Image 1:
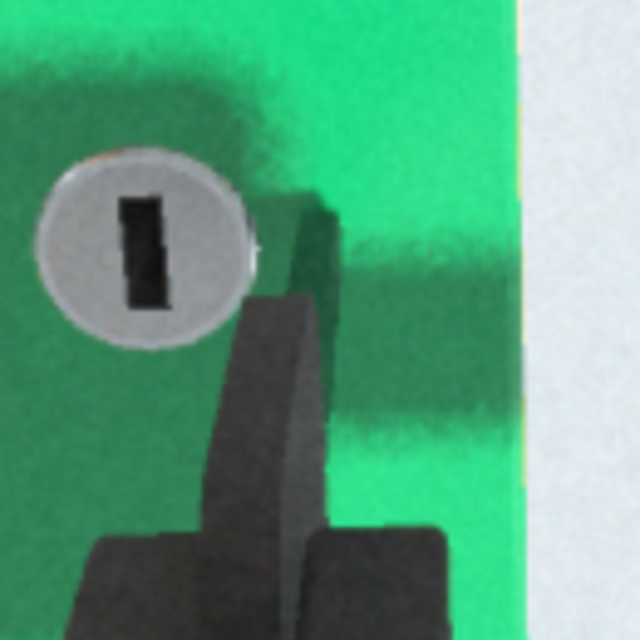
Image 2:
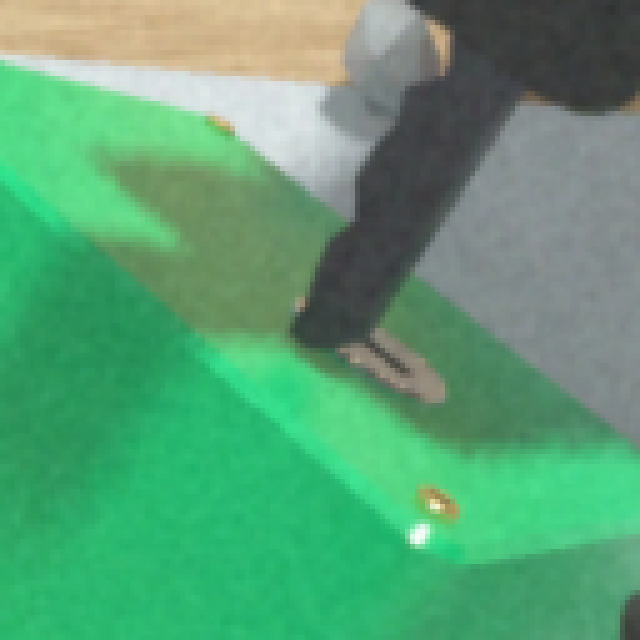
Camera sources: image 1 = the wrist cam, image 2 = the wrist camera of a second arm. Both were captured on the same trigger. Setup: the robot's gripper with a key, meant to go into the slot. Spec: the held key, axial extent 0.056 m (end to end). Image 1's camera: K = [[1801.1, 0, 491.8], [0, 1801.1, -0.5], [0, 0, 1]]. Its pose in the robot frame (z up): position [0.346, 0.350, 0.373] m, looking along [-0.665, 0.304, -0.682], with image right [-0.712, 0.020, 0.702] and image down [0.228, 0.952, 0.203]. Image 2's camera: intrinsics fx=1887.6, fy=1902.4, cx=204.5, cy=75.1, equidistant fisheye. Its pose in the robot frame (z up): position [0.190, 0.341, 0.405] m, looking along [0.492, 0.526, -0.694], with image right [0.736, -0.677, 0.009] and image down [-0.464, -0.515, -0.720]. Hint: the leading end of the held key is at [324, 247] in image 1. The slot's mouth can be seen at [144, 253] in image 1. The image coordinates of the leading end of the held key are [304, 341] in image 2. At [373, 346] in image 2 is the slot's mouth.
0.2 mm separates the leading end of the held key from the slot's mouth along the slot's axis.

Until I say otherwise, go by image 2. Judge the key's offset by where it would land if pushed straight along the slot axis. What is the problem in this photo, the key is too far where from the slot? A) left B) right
A

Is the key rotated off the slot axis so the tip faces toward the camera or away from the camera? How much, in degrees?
0°

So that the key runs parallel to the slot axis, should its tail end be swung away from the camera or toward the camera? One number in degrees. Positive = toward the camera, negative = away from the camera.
0

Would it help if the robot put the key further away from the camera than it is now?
Yes

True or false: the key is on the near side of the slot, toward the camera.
True

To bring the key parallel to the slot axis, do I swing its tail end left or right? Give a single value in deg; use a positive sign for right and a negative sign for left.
0

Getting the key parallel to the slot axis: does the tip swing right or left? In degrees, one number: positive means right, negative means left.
0
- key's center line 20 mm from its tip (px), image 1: [305, 377]
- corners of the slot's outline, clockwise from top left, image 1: [116, 196], [162, 194], [171, 309], [127, 310]
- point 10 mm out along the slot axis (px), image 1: [122, 314]
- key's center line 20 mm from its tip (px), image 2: [425, 151]
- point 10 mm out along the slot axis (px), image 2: [429, 259]
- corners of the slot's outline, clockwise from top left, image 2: [329, 316], [345, 318], [417, 376], [401, 376]
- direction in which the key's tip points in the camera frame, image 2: [-0.51, 0.84, 0.17]
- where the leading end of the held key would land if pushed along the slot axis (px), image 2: [303, 343]
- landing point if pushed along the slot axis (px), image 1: [324, 246]
